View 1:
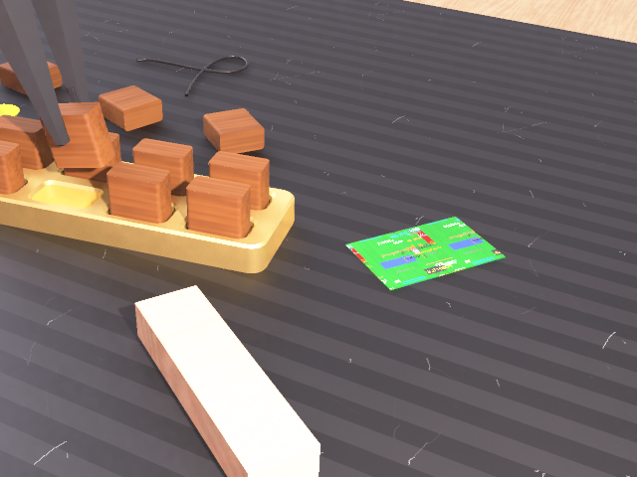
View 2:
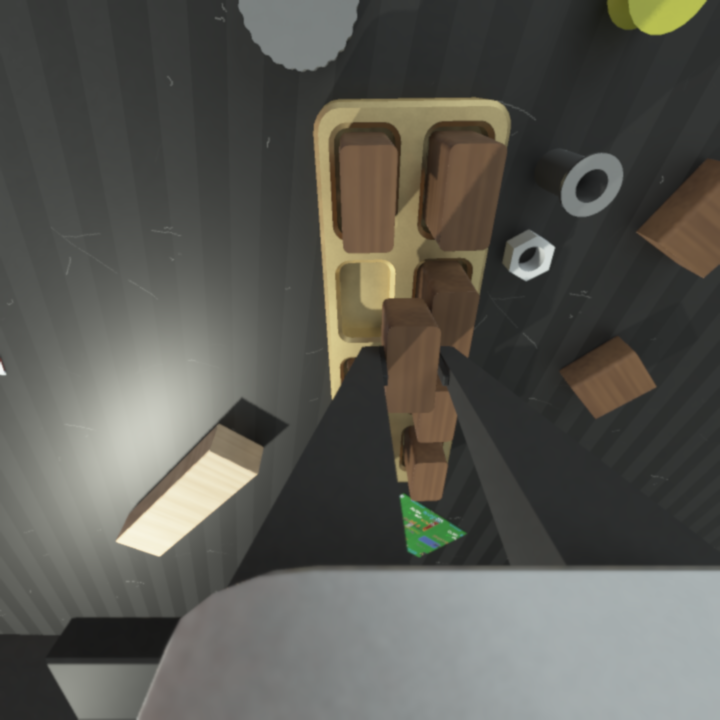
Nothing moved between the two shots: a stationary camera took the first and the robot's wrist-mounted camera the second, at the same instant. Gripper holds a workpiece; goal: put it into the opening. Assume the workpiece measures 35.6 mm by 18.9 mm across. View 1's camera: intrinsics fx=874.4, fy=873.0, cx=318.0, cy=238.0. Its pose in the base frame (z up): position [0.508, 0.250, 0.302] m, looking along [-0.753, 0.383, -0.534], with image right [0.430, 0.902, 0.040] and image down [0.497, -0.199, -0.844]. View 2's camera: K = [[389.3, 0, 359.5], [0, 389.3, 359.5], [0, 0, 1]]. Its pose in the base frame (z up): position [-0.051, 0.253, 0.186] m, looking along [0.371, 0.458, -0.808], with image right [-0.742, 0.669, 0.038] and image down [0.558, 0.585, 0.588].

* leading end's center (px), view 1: (86, 161)
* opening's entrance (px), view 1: (66, 194)
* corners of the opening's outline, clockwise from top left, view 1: (28, 197), (47, 180), (103, 190), (85, 208)
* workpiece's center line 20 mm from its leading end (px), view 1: (76, 133)
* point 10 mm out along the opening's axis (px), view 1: (64, 180)
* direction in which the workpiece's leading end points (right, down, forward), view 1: [0.16, 0.84, 0.51]
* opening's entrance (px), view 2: (365, 304)
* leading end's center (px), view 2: (402, 336)
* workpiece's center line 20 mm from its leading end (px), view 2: (407, 354)
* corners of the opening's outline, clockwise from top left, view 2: (338, 264), (391, 263), (388, 338), (342, 340)
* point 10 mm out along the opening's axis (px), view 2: (366, 314)
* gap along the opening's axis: 17 mm
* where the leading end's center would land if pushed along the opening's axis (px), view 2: (397, 317)
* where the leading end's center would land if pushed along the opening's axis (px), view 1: (88, 184)
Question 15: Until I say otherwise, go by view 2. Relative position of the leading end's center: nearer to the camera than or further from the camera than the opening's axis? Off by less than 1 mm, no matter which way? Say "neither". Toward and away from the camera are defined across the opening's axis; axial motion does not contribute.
further
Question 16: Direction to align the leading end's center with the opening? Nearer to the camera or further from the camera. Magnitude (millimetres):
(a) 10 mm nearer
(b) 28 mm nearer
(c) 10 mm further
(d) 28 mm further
a
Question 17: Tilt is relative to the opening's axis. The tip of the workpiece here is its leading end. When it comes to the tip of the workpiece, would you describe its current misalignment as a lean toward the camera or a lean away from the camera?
Away
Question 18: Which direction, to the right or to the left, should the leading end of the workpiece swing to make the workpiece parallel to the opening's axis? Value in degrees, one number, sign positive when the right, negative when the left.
0
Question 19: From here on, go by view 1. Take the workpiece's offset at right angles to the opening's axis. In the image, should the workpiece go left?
Yes
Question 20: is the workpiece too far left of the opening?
no
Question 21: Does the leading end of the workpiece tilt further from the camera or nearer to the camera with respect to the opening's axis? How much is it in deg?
4 deg nearer
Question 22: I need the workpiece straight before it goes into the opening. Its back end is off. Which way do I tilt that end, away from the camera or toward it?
Toward the camera.
